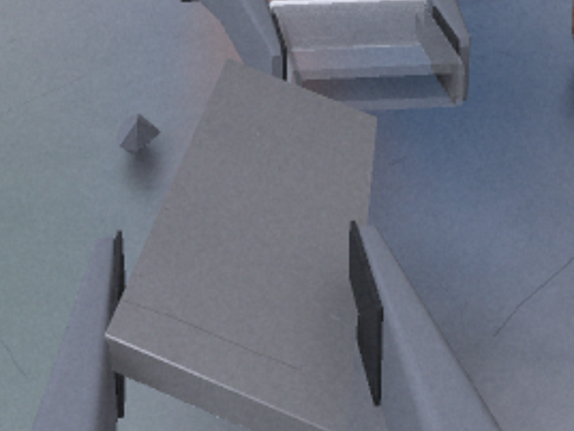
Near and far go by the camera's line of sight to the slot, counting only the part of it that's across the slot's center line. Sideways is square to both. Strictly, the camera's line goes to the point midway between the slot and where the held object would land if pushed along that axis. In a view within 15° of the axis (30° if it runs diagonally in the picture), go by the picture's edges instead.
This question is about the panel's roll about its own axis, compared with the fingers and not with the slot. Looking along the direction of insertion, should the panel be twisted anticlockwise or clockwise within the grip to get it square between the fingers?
anticlockwise
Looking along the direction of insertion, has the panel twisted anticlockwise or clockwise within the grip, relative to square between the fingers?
clockwise
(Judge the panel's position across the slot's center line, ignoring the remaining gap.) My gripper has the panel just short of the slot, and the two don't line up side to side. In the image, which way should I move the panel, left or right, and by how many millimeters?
Right, 15 mm
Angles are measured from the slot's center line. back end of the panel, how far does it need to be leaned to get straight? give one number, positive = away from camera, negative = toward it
+5°
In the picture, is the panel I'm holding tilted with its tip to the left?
No
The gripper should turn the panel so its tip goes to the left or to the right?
So the tip goes to the left.
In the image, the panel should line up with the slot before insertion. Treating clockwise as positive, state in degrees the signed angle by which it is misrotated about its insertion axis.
+21°
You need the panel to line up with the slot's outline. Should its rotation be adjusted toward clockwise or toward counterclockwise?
It should be adjusted toward counterclockwise.
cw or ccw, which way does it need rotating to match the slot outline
ccw
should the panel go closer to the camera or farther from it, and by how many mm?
farther from the camera, 11 mm
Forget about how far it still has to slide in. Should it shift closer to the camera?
No
